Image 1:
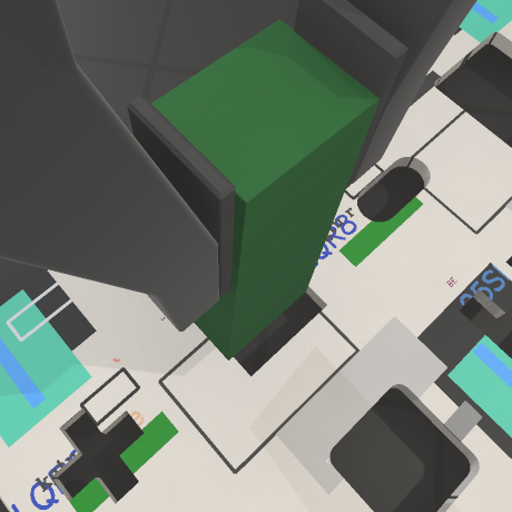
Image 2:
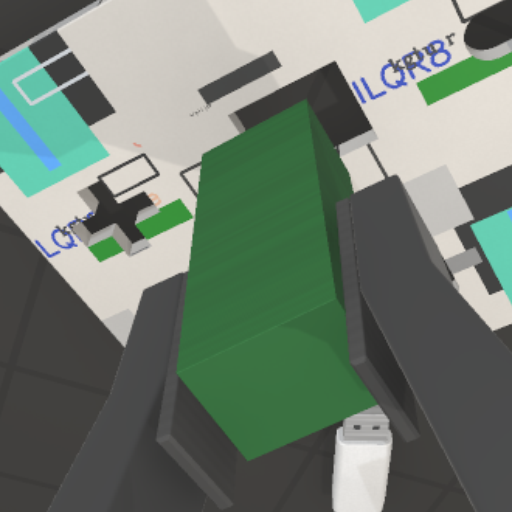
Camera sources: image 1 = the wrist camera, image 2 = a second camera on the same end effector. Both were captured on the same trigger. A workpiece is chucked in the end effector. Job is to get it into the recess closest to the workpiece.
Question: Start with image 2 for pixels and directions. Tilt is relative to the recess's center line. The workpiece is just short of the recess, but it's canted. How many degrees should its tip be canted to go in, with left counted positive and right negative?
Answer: -2°
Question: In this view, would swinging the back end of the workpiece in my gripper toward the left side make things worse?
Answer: No
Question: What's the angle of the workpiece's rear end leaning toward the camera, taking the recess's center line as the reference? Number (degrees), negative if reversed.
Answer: +4
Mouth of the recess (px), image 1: (260, 308)
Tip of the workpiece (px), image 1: (239, 295)
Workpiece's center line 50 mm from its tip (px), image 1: (254, 185)
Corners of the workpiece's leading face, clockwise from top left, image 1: (172, 298), (250, 236), (306, 291), (228, 361)
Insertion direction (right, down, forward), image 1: [-0.01, 0.43, 0.90]
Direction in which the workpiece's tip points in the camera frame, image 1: [-0.03, 0.49, 0.87]
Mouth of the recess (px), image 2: (303, 127)
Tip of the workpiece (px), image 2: (276, 163)
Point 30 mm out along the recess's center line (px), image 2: (306, 195)
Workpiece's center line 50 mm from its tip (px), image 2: (284, 297)
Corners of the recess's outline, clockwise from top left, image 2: (227, 115), (335, 60), (378, 138), (275, 187)
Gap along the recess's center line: 16.9 mm
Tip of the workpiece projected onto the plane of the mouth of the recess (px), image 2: (277, 127)
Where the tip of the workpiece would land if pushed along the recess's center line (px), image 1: (238, 313)
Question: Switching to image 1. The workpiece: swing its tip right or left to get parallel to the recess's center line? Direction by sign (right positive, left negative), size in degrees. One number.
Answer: 0
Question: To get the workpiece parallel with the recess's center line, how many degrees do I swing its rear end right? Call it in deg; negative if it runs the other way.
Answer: 0
